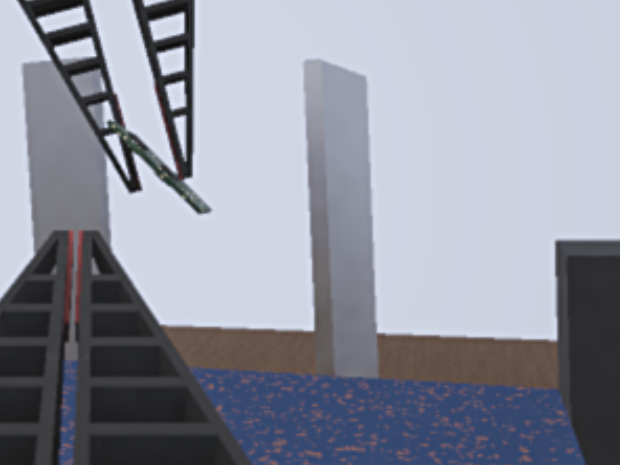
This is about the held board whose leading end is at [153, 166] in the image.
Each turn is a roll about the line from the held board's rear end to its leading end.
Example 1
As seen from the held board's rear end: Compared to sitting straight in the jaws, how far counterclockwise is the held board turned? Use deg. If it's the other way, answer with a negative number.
-30
